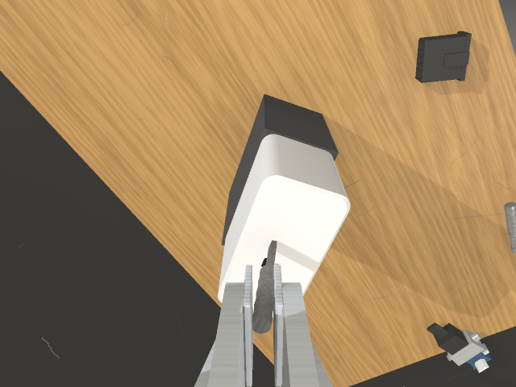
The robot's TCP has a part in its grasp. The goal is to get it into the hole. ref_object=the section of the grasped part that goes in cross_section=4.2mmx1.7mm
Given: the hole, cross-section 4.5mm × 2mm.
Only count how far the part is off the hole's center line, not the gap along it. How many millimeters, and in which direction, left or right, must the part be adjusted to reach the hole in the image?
2.4 mm, left

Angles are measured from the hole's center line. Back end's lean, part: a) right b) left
b

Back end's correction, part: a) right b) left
a

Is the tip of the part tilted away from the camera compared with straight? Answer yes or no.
yes

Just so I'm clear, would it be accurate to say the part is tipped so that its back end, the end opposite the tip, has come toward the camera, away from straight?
Yes

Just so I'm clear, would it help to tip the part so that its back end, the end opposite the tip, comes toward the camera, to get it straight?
No

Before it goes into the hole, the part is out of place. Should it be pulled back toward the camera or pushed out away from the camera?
Pushed out

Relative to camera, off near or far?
Near

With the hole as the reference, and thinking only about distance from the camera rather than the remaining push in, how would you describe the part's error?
Closer to the camera than the target
